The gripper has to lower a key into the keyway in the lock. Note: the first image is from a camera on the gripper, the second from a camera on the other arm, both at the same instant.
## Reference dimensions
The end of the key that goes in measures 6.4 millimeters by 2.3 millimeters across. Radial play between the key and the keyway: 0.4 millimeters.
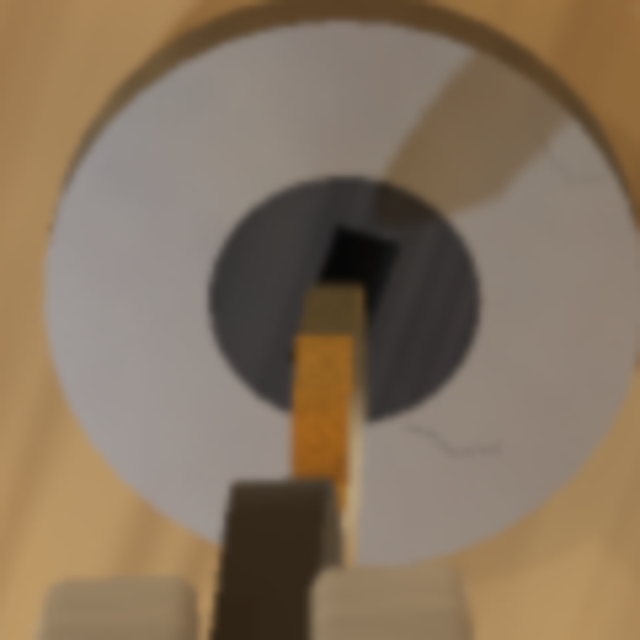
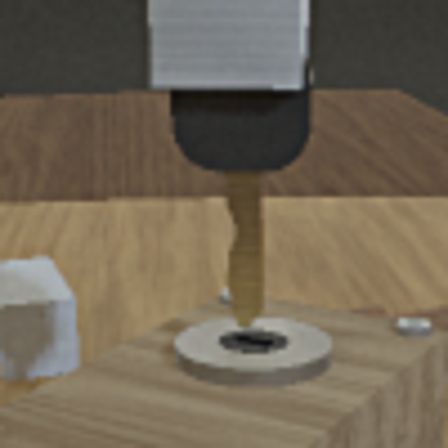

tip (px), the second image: (244, 324)
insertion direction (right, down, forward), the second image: [0.00, 0.93, 0.38]
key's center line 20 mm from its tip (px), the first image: (315, 562)
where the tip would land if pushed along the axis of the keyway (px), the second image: (244, 341)
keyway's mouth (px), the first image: (344, 301)

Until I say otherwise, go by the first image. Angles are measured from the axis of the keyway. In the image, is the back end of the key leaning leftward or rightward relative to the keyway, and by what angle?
Leftward, 2°

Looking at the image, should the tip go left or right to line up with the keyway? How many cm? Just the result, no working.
0.0 cm

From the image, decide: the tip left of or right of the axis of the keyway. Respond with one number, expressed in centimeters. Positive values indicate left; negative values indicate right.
0.0

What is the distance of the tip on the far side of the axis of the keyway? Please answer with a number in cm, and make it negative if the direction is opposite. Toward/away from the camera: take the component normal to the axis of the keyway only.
-0.2

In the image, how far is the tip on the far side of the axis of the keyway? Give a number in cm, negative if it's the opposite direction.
-0.2
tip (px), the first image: (337, 305)
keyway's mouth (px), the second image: (253, 341)

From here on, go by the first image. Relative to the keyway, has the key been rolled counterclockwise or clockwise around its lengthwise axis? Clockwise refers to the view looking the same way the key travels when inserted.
counterclockwise
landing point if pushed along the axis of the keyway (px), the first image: (337, 271)
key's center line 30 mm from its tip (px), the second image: (242, 154)
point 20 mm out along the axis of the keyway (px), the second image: (254, 229)
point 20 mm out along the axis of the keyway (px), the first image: (342, 556)
